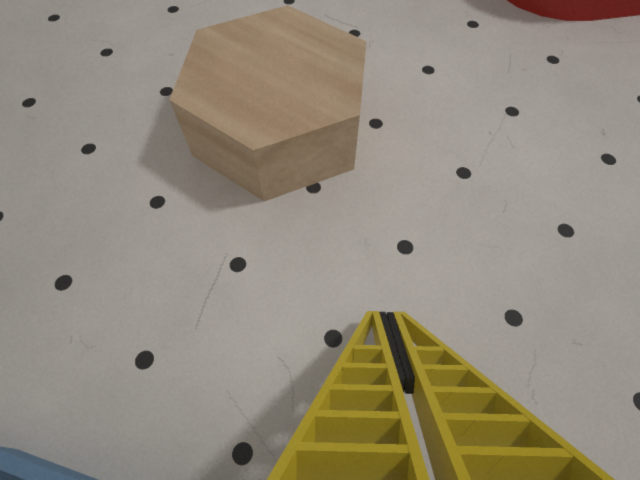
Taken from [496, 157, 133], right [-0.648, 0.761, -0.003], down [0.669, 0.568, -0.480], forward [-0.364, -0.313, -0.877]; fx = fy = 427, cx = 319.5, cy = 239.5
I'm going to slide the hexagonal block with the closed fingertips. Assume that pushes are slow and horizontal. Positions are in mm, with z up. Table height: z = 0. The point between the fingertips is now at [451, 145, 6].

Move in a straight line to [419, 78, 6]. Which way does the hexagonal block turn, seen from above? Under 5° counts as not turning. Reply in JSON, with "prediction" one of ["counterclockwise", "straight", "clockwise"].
{"prediction": "straight"}
